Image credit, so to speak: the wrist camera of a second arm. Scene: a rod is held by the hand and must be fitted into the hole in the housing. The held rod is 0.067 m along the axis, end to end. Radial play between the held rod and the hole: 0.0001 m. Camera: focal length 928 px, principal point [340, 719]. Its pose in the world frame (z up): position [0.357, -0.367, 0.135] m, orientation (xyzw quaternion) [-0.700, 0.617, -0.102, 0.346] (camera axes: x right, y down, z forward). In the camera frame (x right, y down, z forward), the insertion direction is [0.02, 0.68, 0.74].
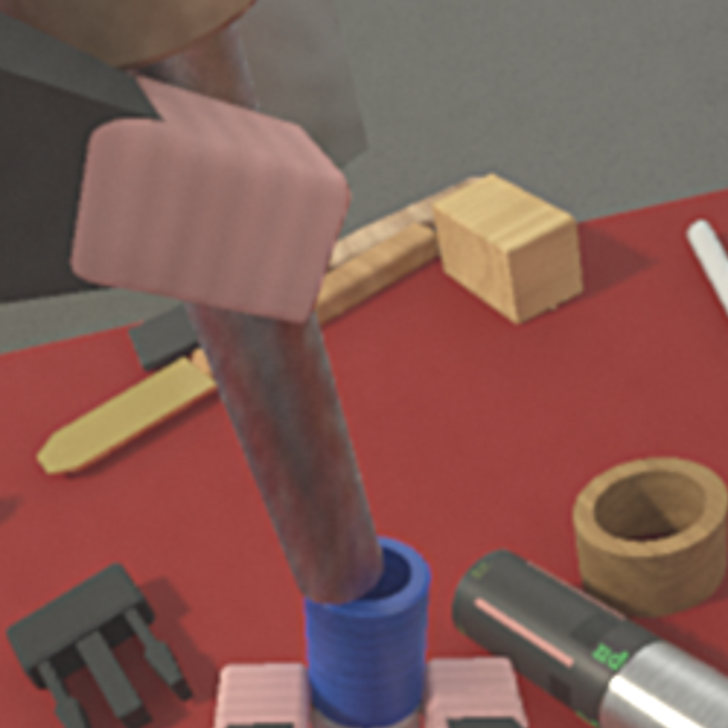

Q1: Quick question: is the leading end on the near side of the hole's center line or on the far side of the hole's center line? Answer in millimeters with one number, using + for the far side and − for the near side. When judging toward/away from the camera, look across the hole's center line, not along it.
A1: -1.2

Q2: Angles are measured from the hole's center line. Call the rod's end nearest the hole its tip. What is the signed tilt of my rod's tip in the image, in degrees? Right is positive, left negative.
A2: 12°

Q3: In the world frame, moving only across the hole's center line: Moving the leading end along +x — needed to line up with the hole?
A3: yes

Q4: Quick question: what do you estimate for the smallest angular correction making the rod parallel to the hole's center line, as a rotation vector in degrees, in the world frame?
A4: [9, 12, 2]

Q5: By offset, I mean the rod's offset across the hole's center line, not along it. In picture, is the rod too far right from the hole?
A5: No

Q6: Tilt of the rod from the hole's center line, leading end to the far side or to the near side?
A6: far side

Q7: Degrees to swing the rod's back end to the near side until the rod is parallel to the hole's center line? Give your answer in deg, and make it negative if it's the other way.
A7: -10

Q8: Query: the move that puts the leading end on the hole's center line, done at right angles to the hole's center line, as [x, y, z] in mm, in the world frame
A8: [1.8, -2.4, -0.8]

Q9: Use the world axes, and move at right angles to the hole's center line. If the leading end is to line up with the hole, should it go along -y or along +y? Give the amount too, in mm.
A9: -y, 2.4 mm
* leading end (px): [339, 569]
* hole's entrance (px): [366, 572]
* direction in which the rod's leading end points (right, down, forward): [0.22, 0.53, 0.82]
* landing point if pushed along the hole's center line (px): [339, 579]
